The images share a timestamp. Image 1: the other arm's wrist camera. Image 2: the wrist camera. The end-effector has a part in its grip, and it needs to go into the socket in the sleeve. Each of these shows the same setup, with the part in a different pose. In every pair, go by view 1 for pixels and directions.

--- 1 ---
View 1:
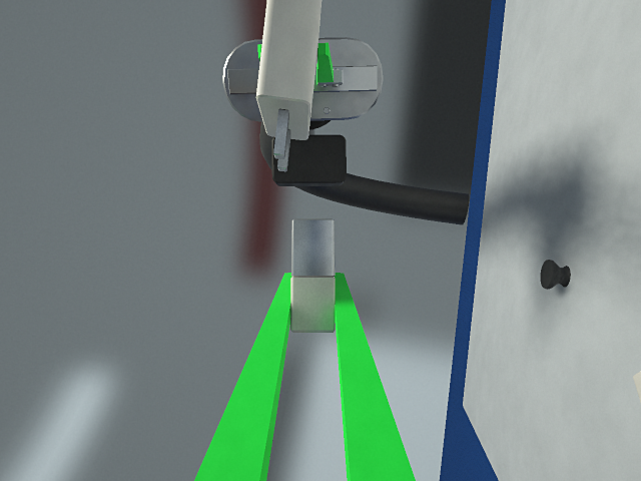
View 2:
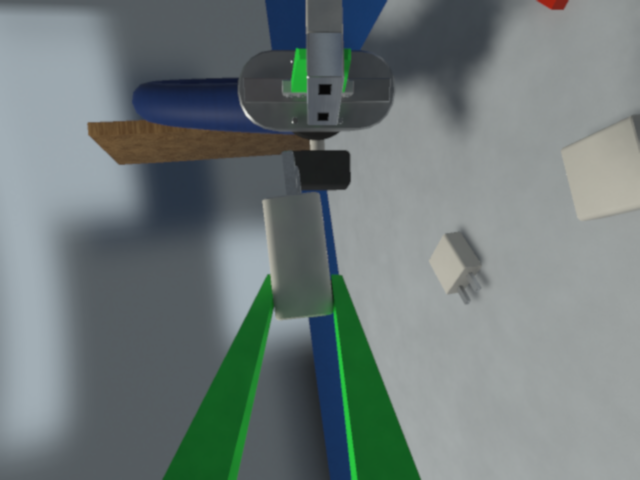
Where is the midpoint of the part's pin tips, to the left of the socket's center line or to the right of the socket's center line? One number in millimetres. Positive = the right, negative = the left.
-13.6

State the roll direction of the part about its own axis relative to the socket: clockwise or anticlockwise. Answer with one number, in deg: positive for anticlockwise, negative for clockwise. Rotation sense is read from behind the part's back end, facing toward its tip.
3

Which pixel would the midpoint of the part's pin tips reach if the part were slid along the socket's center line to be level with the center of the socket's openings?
(279, 231)

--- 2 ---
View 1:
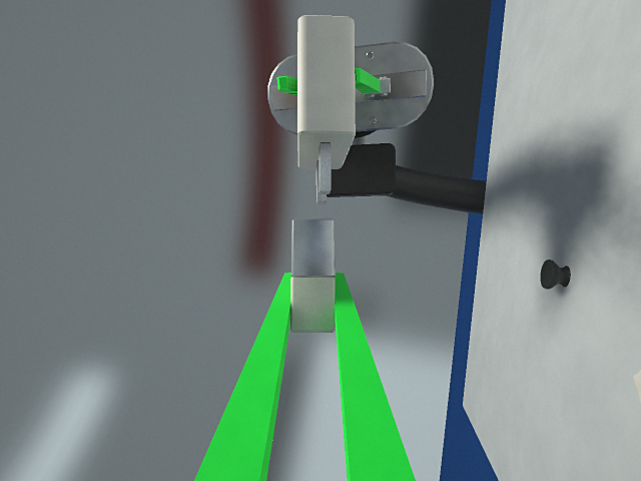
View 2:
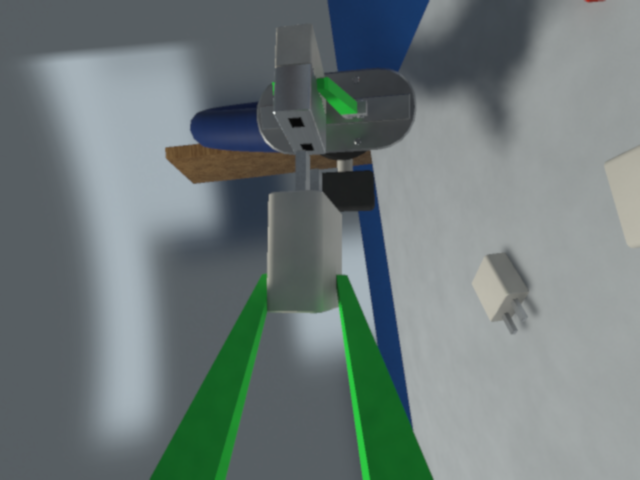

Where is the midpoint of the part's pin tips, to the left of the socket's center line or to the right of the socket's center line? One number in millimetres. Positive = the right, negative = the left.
3.5

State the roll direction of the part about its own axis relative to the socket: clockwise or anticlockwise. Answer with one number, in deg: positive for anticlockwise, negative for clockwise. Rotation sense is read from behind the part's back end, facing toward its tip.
3

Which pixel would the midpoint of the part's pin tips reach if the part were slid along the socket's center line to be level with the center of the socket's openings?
(323, 228)

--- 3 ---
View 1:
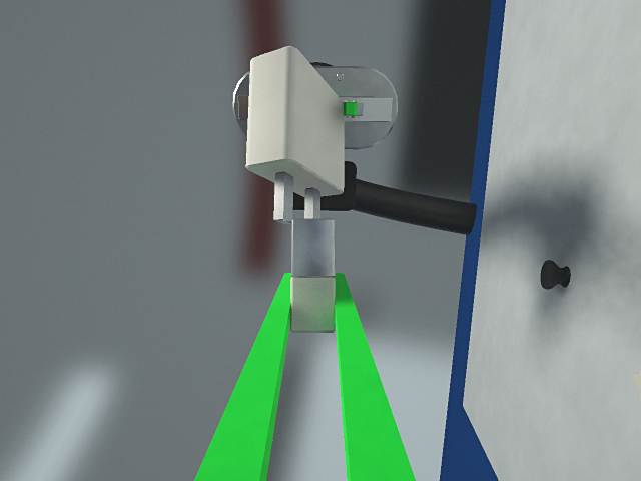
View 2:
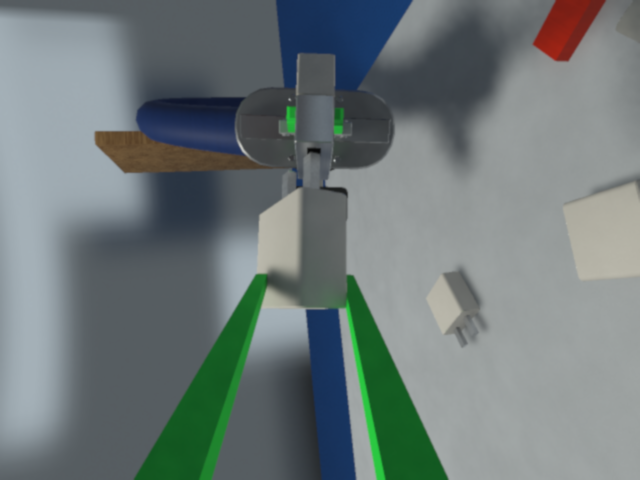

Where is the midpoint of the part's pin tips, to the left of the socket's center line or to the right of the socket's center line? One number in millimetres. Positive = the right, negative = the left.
-5.9

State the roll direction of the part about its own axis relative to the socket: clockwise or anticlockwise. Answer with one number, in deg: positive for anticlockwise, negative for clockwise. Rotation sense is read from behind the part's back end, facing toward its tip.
-27

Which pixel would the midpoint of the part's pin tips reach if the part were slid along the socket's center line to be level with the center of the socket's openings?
(298, 228)
